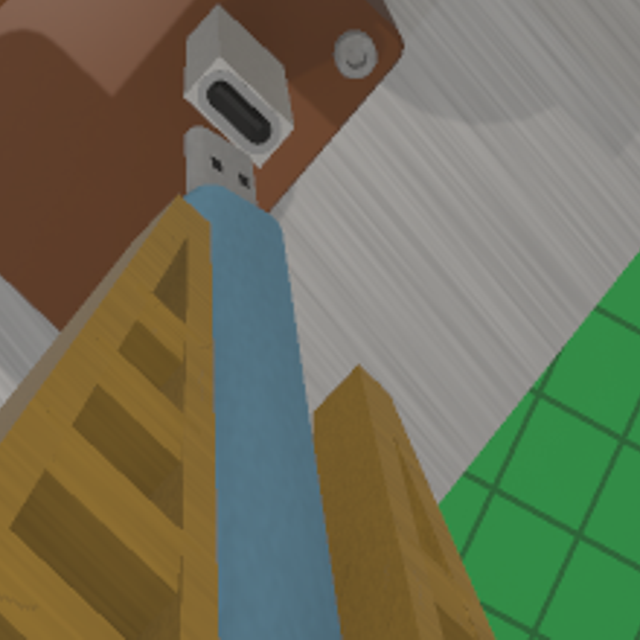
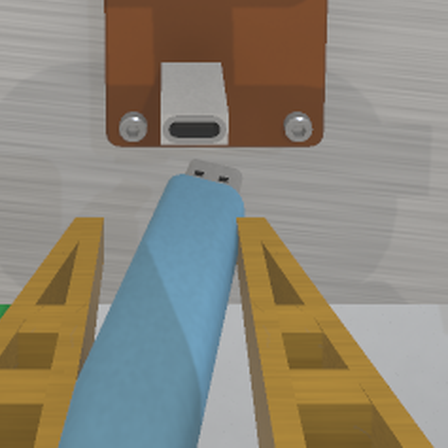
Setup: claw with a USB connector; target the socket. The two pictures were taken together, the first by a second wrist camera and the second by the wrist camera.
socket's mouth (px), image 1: (239, 112)
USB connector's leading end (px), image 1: (218, 146)
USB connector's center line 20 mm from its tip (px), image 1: (239, 407)
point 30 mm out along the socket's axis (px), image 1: (255, 363)
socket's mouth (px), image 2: (194, 129)
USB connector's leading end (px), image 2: (215, 171)
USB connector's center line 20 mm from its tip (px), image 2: (179, 282)
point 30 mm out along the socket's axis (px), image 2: (207, 351)
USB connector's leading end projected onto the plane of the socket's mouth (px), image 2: (211, 126)
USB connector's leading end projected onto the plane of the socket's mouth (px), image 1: (217, 97)
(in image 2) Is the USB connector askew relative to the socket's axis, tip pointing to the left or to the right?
right
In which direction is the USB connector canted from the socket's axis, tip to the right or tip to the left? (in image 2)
right
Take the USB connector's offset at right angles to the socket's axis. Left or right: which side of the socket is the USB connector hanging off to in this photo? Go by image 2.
right
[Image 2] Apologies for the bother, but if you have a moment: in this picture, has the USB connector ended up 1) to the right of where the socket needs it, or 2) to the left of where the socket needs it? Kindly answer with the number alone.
1
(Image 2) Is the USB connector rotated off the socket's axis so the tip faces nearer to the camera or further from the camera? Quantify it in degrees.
14° further
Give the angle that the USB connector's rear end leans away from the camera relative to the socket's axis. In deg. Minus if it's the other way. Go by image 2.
-14
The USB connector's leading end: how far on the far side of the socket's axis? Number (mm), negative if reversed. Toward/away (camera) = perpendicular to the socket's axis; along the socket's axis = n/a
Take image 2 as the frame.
-0.2
